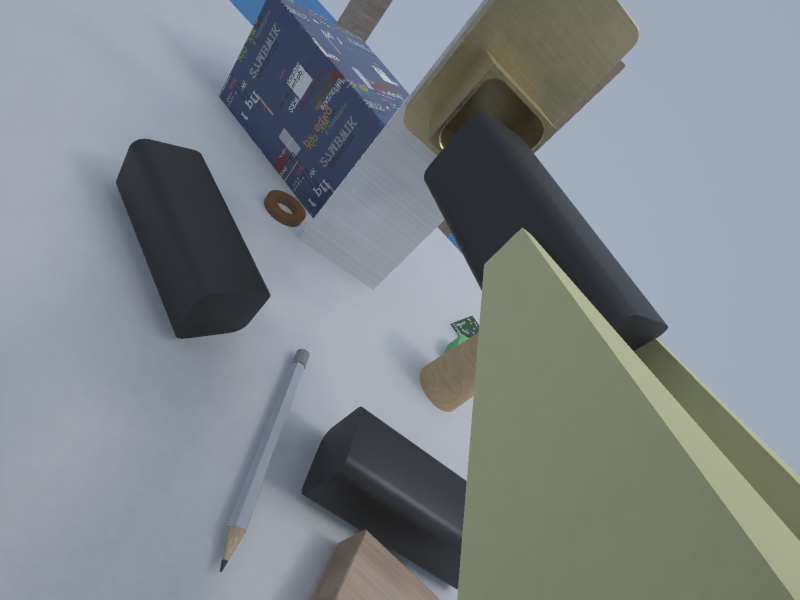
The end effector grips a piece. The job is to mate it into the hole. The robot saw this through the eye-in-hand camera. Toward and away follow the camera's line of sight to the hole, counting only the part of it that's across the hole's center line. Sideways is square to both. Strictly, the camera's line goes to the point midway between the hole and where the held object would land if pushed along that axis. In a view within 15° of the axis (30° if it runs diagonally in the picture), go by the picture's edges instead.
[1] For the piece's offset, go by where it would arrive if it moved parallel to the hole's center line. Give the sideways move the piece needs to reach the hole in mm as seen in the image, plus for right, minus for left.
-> +9.6 mm

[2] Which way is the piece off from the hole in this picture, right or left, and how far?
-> Left, 9.6 mm

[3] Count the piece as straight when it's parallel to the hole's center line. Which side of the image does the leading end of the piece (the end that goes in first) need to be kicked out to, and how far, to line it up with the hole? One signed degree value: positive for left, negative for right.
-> -13.6°

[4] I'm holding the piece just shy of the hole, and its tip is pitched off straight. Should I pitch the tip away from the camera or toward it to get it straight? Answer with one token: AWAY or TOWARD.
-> AWAY

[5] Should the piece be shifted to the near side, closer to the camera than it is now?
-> Yes

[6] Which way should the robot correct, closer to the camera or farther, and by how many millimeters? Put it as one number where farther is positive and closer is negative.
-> -1.7 mm

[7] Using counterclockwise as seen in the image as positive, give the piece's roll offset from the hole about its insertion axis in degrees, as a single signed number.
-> 2.6

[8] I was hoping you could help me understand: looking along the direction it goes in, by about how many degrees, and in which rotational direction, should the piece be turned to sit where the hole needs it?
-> 2.6° clockwise

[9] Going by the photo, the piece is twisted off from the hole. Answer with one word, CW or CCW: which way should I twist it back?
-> CW
